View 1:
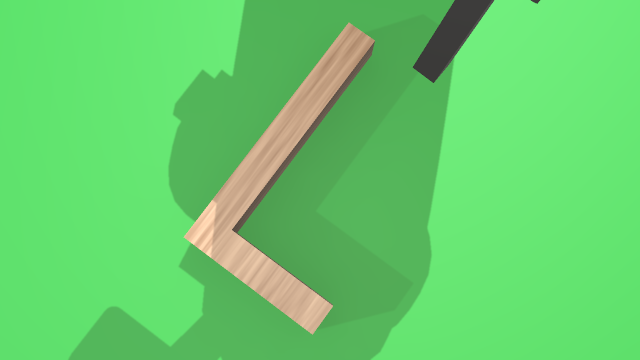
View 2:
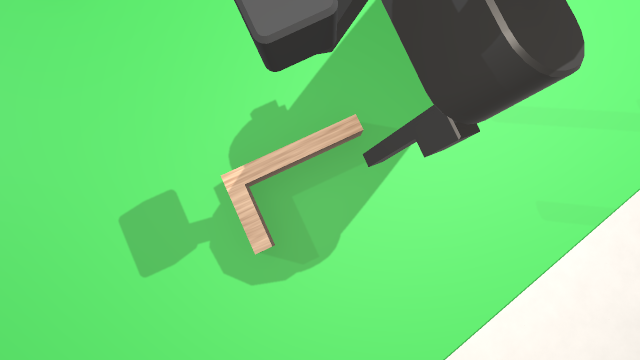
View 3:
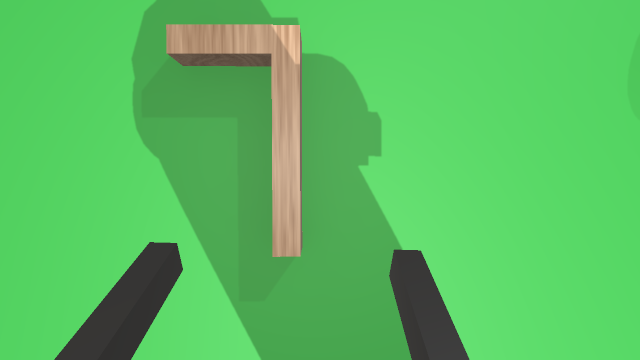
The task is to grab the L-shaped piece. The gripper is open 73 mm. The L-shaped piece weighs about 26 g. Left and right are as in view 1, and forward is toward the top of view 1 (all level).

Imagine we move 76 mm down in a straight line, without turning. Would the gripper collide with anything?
Yes.
